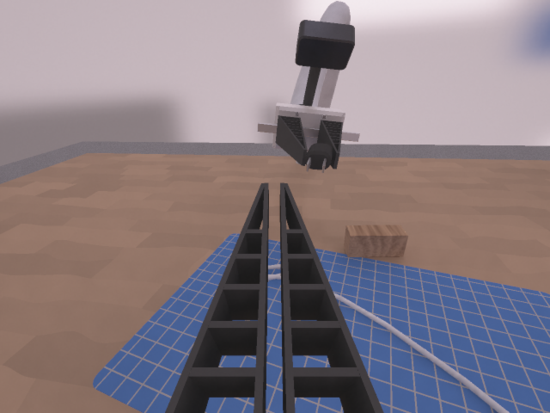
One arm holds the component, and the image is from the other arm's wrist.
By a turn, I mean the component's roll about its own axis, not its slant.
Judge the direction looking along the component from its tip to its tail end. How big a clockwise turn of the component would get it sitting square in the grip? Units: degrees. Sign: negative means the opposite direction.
+6
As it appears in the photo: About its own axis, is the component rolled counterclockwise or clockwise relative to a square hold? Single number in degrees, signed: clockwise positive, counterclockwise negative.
-6
